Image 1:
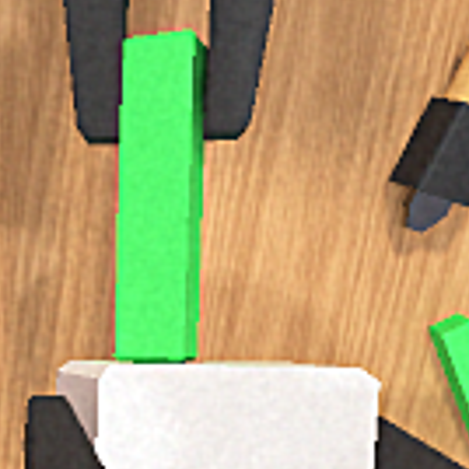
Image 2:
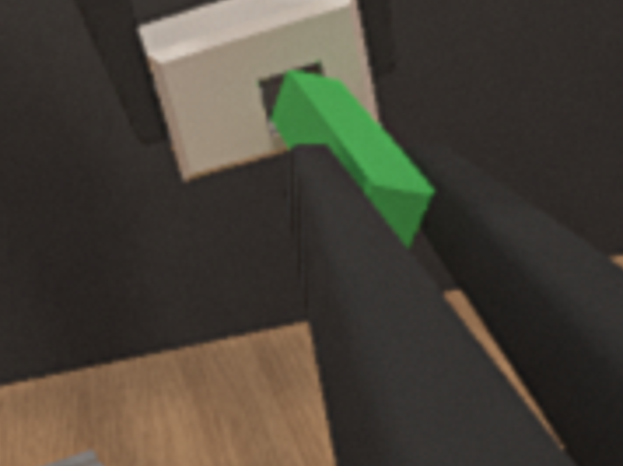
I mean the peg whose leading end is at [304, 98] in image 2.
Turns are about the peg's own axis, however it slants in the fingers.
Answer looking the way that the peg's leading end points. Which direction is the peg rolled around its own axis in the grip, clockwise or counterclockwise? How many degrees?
Clockwise, 12°

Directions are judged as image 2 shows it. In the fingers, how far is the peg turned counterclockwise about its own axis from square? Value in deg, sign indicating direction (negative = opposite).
-12

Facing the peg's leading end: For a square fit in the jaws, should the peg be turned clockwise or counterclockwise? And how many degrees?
Clockwise, 12°
